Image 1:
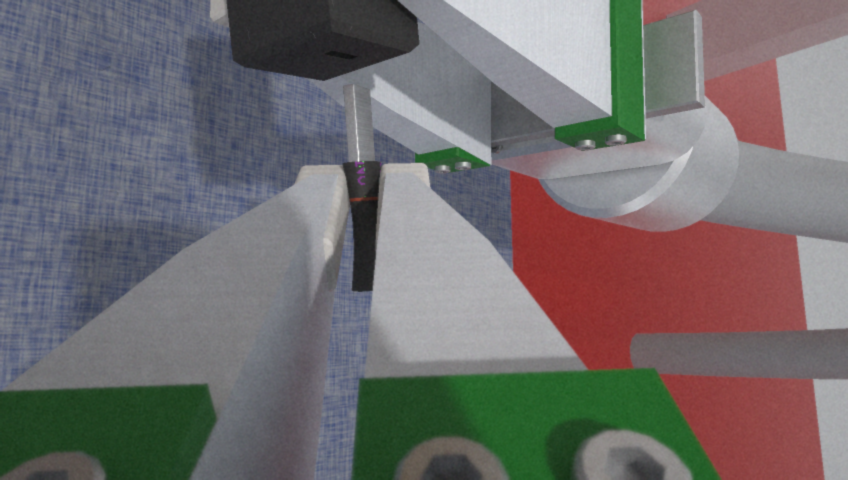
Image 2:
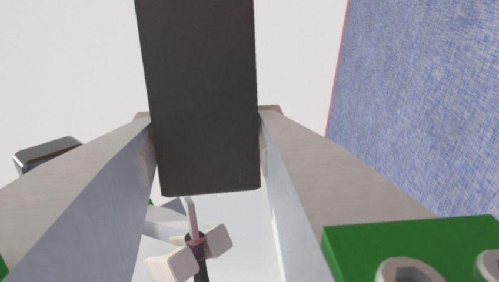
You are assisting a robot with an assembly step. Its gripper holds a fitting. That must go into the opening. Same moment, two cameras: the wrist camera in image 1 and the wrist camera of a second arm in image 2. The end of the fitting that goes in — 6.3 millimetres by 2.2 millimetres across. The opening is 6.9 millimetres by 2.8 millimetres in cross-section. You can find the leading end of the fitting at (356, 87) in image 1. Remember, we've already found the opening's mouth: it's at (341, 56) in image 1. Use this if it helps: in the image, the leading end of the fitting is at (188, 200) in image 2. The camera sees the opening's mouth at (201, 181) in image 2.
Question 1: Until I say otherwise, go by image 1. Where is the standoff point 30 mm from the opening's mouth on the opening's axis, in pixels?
(357, 216)

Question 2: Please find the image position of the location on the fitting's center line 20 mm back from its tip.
(364, 199)

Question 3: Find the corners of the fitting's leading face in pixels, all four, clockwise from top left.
(342, 85), (353, 83), (370, 89), (360, 91)

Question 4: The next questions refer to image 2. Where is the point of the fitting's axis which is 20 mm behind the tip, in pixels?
(197, 254)

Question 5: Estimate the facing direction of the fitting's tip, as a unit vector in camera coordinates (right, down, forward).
[-0.09, -0.95, -0.30]

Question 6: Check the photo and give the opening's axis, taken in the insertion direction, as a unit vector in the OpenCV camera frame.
[-0.05, -0.95, -0.30]

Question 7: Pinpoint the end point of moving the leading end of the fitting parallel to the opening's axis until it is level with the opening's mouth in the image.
(186, 180)

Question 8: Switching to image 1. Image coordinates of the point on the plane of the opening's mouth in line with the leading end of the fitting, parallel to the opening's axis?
(353, 47)

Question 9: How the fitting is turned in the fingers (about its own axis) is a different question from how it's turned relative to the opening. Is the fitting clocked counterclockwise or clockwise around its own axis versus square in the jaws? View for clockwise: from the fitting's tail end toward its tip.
counterclockwise

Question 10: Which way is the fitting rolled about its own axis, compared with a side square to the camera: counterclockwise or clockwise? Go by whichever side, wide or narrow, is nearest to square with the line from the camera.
counterclockwise

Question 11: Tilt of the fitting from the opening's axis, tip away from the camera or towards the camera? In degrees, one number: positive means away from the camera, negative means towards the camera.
-2

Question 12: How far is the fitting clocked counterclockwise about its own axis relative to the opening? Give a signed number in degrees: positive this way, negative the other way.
-16

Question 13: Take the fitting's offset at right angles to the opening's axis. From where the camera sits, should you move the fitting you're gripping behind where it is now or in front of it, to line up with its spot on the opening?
Behind

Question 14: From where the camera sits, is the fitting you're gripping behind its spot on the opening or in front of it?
In front

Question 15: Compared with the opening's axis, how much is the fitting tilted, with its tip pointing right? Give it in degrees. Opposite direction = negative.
2
